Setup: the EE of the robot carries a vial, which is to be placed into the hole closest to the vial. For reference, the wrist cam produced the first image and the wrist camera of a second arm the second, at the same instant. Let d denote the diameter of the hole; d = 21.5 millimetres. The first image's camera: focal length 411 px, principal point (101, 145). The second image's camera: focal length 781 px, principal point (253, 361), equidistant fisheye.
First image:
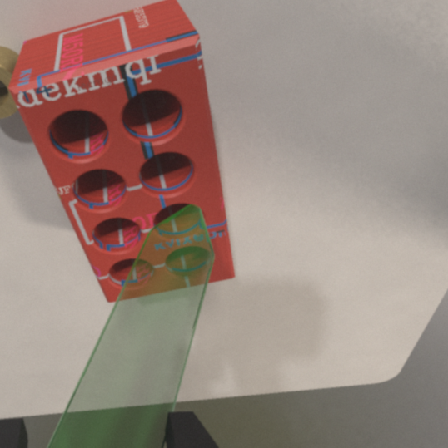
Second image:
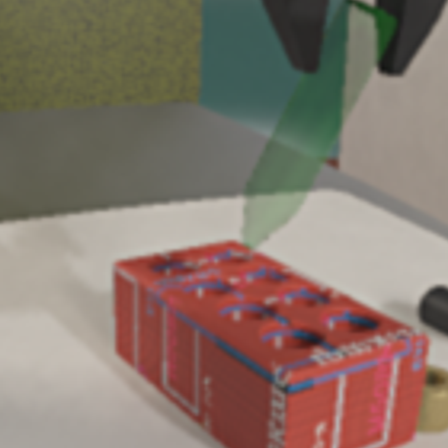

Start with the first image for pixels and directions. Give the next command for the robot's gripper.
Tilt the vial's back end 24° to the right and 9° away from the viewer, pivoting on its tip. Shift the vial 5.7 mm to the left and 5.8 mm away from the viewer. Then slide it straight in.
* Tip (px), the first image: (193, 210)
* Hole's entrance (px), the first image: (167, 175)
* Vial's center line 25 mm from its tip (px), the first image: (172, 267)
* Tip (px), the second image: (247, 246)
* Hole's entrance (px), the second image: (247, 308)
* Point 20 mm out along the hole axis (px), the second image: (249, 257)
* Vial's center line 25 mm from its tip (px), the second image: (280, 182)
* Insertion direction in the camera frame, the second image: [-0.04, 0.89, 0.45]
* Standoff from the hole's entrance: 26.7 mm
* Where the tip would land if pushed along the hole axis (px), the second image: (244, 316)
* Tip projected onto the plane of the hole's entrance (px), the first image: (178, 160)
